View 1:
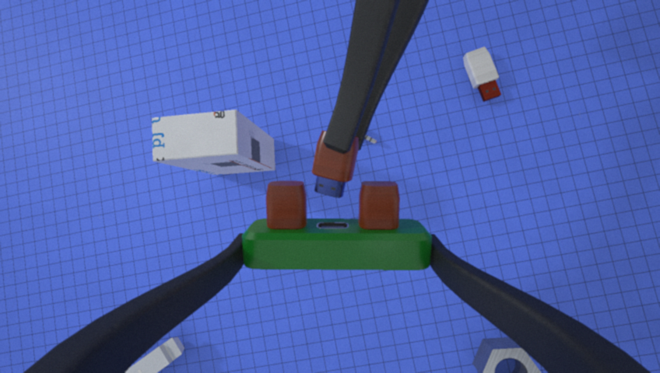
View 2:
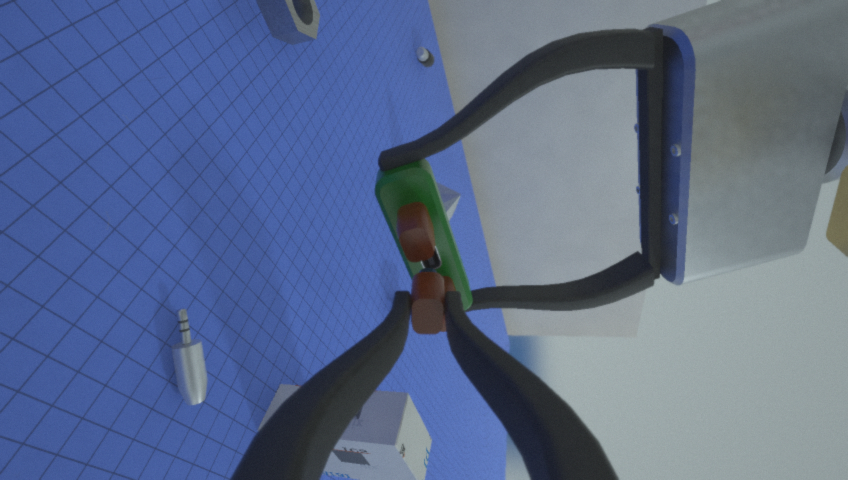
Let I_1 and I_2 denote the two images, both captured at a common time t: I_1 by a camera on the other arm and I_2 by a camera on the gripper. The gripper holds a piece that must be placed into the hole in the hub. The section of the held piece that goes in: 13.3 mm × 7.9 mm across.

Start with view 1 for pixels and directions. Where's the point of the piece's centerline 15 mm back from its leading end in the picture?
[334, 162]
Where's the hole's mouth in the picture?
[332, 225]
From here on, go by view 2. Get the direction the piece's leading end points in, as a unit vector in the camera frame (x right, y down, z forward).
[0.01, -0.37, 0.93]
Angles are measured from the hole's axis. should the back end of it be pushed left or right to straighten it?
right
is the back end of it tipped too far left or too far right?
left
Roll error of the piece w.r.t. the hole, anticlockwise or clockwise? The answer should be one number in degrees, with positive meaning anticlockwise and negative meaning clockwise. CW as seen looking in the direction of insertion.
-18
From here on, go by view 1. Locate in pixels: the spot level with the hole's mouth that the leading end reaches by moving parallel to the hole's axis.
[328, 223]
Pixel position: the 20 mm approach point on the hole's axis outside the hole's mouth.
[332, 183]
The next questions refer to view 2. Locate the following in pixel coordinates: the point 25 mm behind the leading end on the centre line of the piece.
[427, 312]
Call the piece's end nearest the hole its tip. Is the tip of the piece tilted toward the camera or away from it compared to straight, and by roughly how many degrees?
Away from the camera, 11°
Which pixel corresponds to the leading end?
[427, 281]
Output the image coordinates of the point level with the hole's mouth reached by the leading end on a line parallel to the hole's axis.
[426, 261]
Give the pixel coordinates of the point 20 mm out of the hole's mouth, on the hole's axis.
[432, 284]
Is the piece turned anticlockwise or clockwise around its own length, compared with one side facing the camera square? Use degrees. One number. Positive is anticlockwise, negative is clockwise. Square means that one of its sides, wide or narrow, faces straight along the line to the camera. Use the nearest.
0
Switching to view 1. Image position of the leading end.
[328, 193]
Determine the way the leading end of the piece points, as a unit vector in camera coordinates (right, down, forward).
[-0.19, 0.96, 0.20]
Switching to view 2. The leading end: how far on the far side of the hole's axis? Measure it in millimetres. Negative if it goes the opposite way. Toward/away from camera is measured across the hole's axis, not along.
2.4
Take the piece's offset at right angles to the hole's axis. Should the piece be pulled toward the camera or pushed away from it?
pulled
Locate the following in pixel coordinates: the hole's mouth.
[429, 257]
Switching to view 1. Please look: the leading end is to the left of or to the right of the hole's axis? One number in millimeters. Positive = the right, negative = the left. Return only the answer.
-1.9
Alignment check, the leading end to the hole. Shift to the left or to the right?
right
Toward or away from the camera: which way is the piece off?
Away from the camera
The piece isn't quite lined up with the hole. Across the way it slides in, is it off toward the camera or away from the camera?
away
